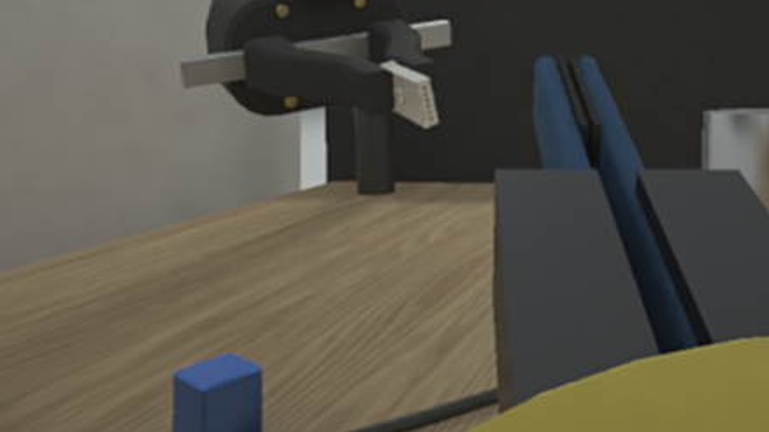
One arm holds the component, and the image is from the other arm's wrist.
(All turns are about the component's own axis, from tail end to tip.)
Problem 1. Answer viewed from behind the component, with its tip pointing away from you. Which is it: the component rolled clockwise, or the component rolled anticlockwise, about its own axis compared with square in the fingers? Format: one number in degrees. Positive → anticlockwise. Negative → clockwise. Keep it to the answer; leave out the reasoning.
-9
